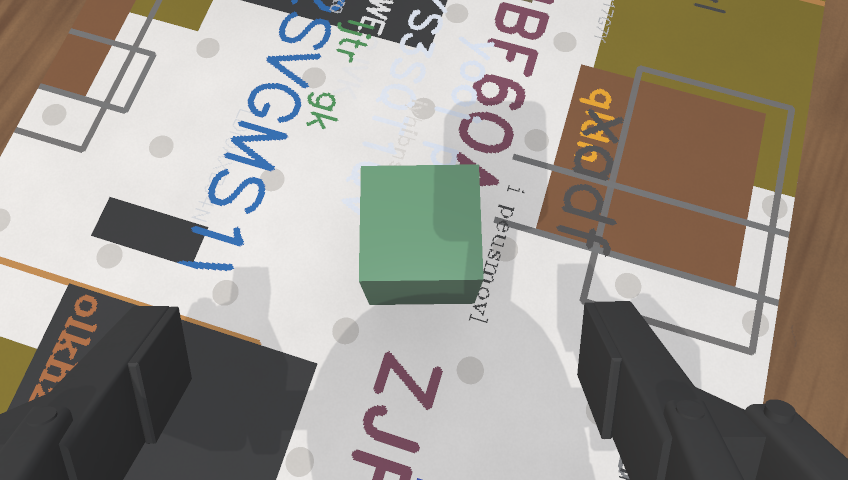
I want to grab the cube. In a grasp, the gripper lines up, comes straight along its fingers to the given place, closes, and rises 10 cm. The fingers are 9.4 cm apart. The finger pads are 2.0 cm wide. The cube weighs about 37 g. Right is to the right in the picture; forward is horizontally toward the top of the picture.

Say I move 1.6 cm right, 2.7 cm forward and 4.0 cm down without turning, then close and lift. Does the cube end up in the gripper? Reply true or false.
true

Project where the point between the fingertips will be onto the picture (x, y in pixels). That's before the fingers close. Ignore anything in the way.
(444, 272)

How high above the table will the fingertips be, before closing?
1.3 cm

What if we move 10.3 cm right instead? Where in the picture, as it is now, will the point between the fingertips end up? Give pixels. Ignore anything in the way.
(815, 340)
